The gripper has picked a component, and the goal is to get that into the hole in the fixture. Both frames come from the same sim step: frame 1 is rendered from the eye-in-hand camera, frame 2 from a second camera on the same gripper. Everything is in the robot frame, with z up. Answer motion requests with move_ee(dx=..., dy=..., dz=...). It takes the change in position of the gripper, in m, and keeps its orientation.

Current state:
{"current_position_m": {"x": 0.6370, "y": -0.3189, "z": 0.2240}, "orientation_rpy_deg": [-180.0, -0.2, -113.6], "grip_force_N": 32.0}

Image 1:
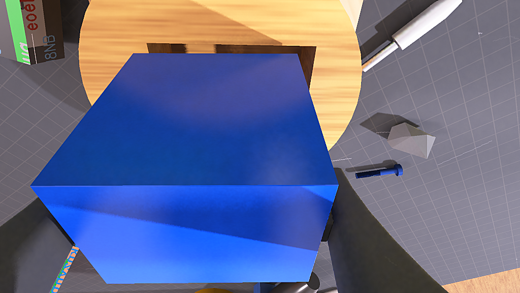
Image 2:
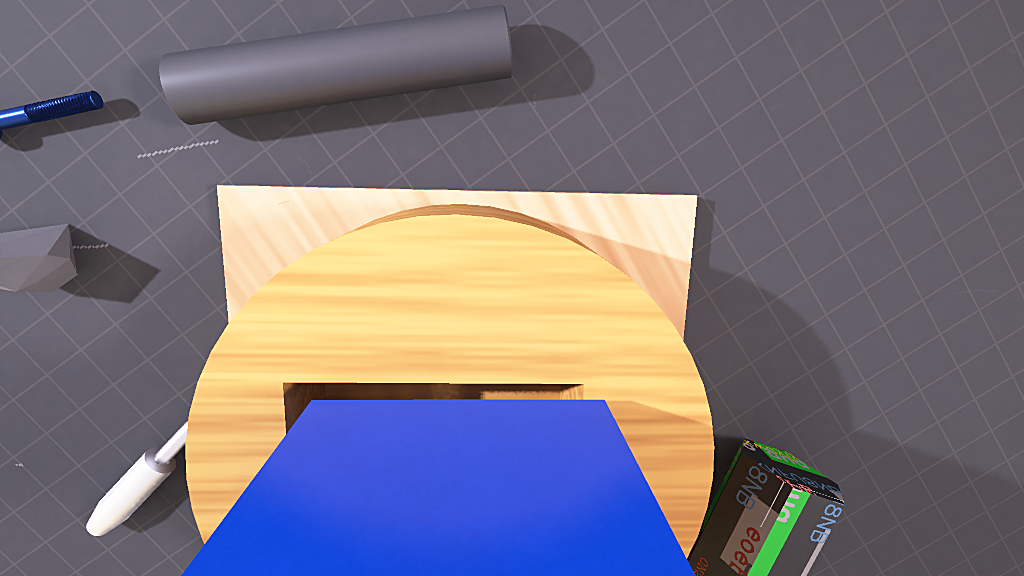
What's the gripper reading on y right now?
-0.3189

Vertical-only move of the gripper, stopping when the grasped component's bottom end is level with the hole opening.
move_ee(dx=0.0000, dy=0.0000, dz=-0.0037)

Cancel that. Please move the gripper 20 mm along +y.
move_ee(dx=0.0000, dy=0.0200, dz=0.0000)
